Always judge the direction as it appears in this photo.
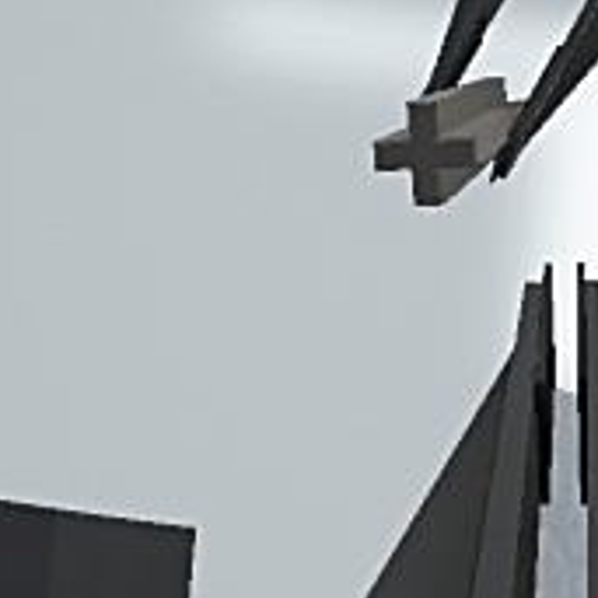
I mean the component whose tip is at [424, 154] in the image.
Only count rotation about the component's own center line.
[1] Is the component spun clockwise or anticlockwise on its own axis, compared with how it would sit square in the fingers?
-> Anticlockwise
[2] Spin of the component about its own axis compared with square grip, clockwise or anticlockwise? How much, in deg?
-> Anticlockwise, 29°
